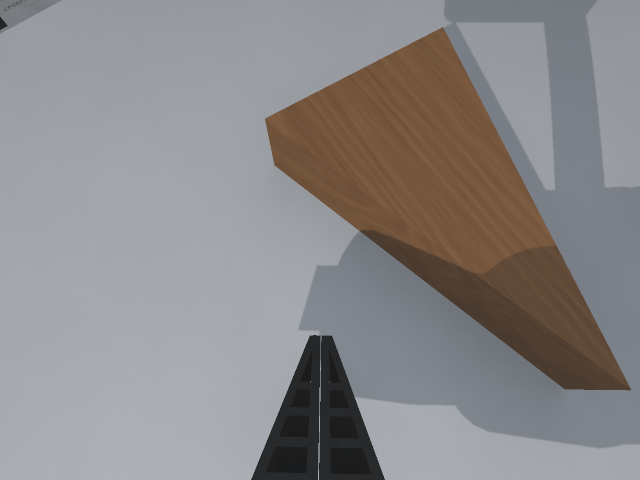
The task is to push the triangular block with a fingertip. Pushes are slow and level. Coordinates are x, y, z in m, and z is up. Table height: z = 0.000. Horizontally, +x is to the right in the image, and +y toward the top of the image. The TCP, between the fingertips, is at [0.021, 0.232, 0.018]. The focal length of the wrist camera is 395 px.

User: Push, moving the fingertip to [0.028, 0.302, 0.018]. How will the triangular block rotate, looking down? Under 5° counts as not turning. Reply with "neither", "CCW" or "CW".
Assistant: CW
